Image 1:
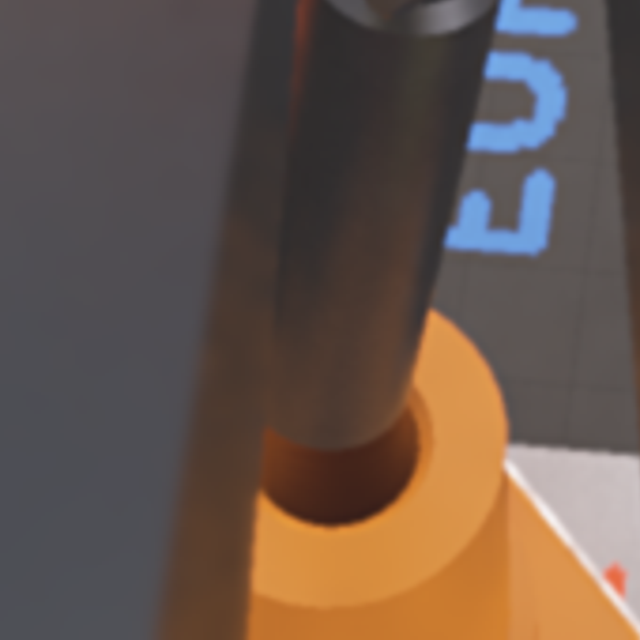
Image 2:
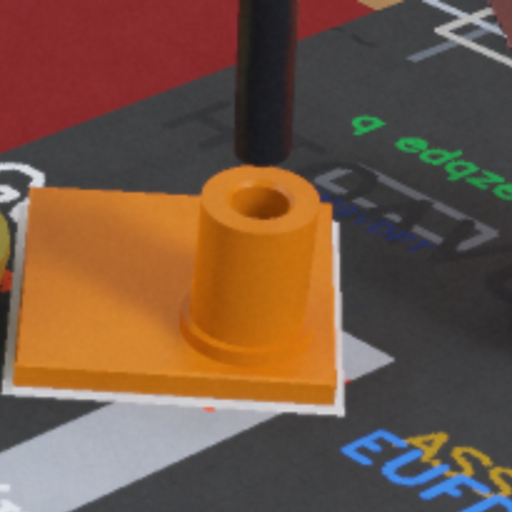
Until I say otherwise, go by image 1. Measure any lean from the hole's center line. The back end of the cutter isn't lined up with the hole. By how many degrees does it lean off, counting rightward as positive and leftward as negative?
+8.8°

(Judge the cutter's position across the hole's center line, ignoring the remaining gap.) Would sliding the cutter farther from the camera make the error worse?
No

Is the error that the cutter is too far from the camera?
No

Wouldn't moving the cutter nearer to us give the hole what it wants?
No
